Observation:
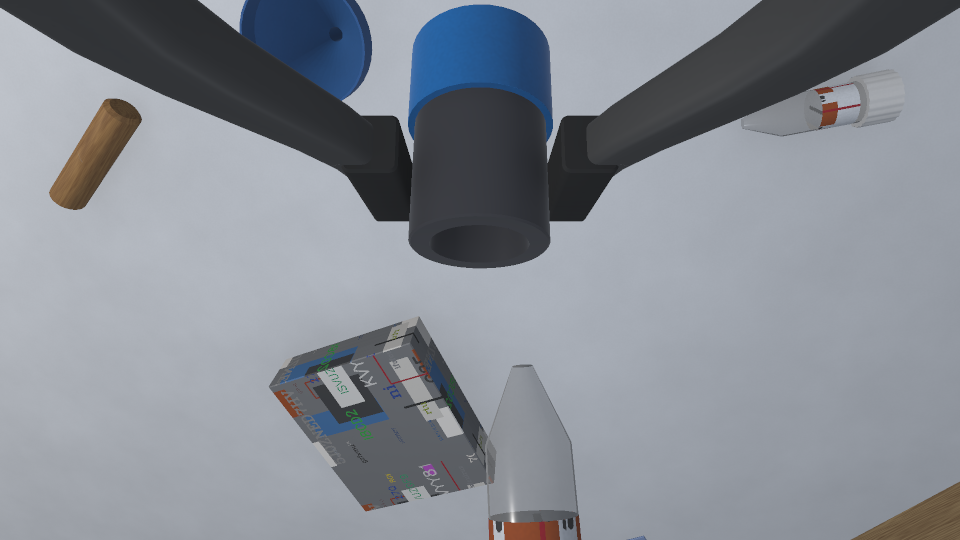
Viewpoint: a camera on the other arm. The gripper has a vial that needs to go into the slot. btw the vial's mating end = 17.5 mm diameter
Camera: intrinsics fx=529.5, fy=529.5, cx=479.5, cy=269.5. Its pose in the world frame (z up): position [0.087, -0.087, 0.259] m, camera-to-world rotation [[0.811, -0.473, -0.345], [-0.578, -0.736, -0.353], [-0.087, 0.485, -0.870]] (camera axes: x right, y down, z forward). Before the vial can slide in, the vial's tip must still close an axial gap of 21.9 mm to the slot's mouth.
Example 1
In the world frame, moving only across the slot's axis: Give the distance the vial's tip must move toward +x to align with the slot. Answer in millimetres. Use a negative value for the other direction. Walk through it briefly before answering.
Move to the right ≈ -8.7 mm, along [0.83, -0.56, -0.05]
Move further from the camera ≈ -14.1 mm, along [-0.45, -0.60, -0.66]
x: -8.7 × 0.83 + -14.1 × -0.45 = -0.9 mm
So: -0.9
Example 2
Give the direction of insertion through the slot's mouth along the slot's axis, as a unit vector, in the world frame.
[0.34, 0.57, -0.75]
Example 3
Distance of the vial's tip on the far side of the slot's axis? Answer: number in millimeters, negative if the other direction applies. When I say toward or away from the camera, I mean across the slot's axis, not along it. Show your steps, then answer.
Tip at [522, 365], slot at [479, 245]
Gap along the axis ≈ 21.9 mm
Pushed straight in, it lands at [520, 268]
Its miss has a component of 23.3 px further from the camera
Scale that way ≈ 1.65 px/mm
Offset = 23.3 / 1.65 = 14.1 mm
So: 14.1
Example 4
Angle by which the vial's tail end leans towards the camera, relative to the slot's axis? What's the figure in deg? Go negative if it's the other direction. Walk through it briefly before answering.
If it were straight, the vial would be seen about 81° from end-on
It's seen about 82° from end-on
Its tail end leans 82 - 81 = 1° further from the camera, so its tip points nearer to the camera
So: -1
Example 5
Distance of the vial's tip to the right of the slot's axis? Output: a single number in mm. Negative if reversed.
8.7
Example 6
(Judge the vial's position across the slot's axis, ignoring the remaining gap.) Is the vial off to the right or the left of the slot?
It's off to the right.
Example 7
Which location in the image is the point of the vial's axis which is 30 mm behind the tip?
[533, 521]
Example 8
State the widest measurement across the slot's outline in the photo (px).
100 px
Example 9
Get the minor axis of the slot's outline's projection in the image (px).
37 px
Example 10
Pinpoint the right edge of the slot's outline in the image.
[529, 245]
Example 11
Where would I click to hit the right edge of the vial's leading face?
[532, 365]
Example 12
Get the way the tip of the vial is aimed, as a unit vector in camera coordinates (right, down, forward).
[-0.05, -0.95, 0.32]
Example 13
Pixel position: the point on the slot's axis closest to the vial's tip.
[478, 353]
